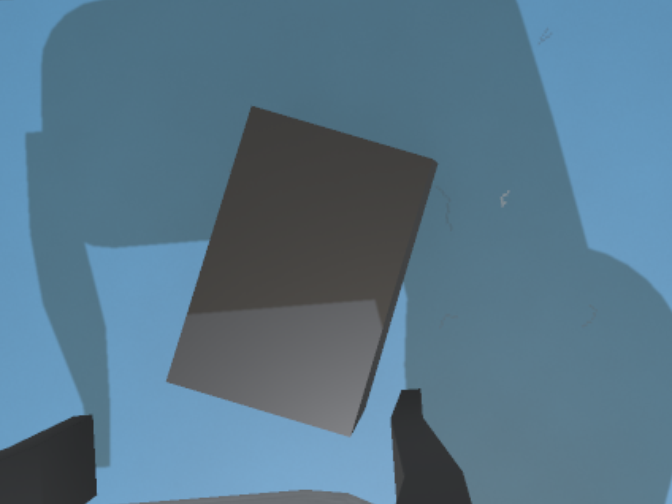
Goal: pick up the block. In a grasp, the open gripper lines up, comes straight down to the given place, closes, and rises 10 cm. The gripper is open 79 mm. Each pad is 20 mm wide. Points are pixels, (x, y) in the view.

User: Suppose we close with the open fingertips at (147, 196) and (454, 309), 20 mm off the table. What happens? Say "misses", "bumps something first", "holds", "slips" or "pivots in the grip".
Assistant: holds
